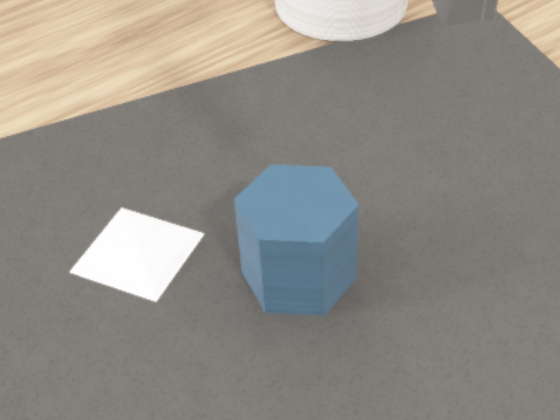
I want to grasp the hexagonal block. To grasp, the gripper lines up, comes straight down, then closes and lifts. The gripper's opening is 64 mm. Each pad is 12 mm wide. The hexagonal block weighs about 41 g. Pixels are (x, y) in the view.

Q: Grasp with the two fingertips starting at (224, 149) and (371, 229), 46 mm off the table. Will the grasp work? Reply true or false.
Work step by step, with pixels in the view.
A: Way in: clear.
Between the pads: nothing. They close 8 mm short of it.
Answer: false
